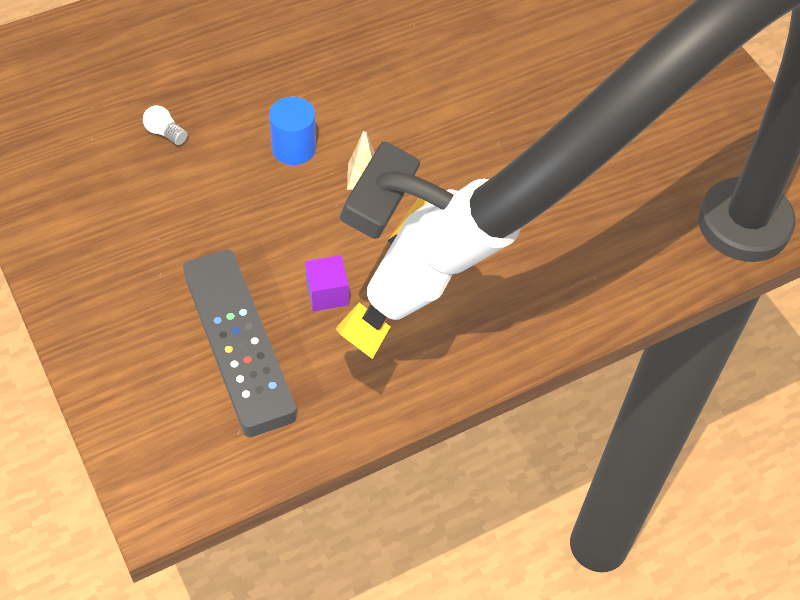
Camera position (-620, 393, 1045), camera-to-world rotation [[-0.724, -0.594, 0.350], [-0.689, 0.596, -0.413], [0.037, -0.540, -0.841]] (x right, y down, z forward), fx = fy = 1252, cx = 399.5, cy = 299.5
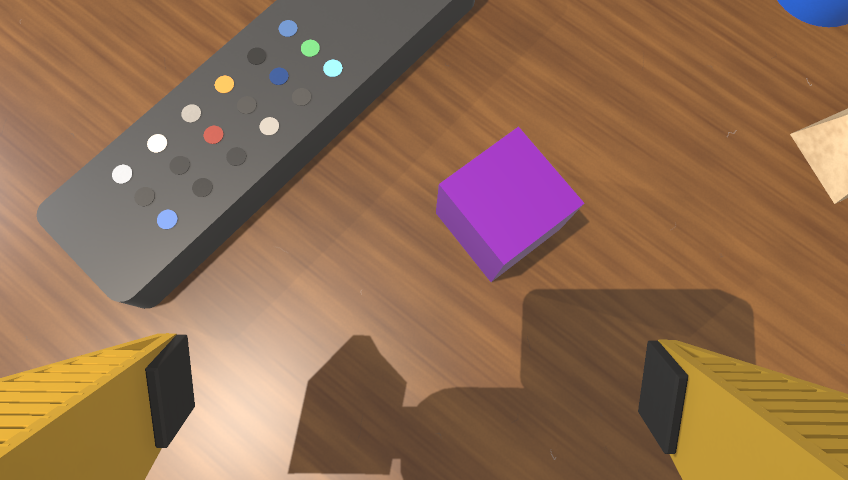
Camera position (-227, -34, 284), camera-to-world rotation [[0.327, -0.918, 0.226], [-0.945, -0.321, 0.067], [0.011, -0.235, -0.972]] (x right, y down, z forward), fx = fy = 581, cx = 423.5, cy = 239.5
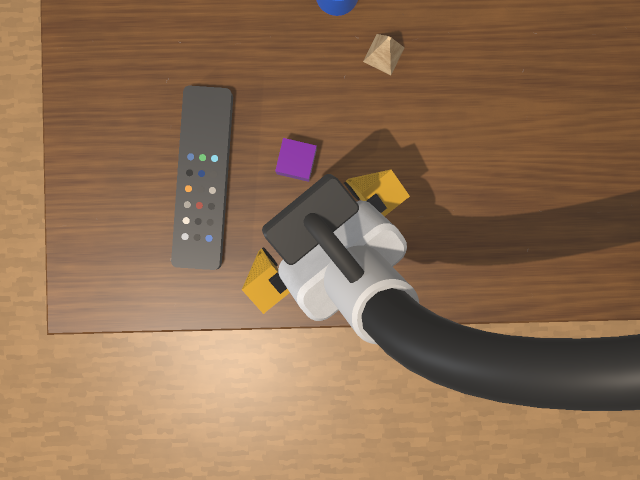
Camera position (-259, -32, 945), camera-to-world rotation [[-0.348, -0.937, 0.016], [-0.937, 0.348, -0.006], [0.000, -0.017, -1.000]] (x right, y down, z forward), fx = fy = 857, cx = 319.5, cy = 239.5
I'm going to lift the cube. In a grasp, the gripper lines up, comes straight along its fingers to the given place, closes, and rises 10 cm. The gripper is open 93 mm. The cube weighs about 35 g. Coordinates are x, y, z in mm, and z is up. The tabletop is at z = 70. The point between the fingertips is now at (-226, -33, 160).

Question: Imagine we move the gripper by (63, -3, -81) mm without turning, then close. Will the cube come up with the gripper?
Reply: Yes
